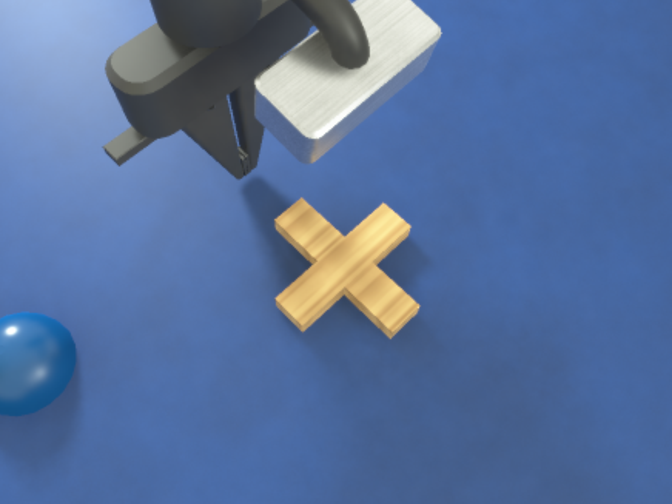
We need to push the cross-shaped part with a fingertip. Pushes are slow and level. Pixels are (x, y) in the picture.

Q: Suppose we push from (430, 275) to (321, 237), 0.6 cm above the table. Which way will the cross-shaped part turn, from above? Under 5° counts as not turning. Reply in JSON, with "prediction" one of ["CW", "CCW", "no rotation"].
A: {"prediction": "CCW"}
